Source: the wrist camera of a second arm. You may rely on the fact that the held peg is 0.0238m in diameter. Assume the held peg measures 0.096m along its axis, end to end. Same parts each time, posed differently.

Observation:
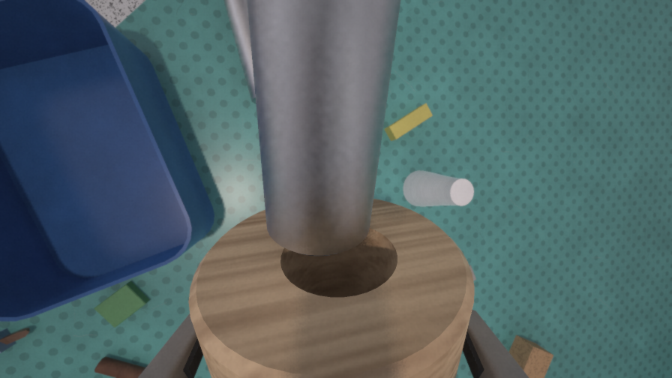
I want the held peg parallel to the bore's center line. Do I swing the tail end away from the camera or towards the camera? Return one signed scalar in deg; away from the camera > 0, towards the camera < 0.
4

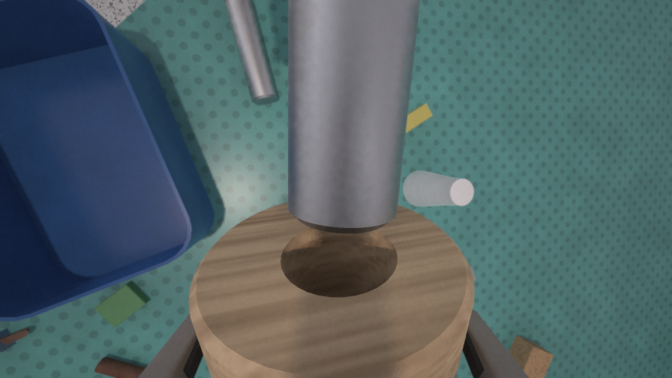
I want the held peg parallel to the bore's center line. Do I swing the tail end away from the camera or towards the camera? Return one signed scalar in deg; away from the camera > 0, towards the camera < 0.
-9

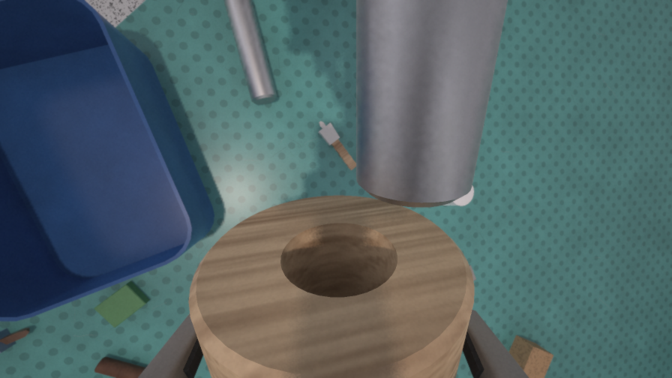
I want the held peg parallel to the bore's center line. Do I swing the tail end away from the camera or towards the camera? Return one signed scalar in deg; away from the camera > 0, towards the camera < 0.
0
